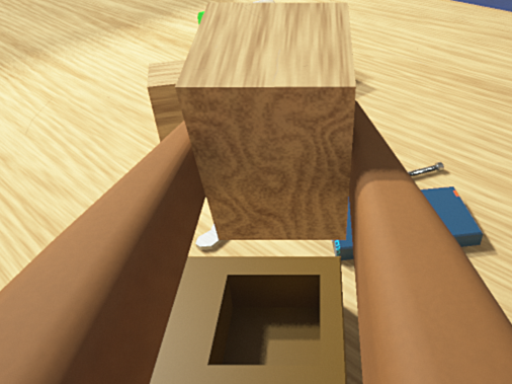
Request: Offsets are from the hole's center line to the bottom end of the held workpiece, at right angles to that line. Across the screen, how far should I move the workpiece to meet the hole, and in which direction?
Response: 6.7 mm to the left

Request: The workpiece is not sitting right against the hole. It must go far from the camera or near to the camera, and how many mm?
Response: Near to the camera, by 5.0 mm.

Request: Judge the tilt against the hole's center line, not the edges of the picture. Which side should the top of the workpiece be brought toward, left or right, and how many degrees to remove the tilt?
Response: Right, 2°

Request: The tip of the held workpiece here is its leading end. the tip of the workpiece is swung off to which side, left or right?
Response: right

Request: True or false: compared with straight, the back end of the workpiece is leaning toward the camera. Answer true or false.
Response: true
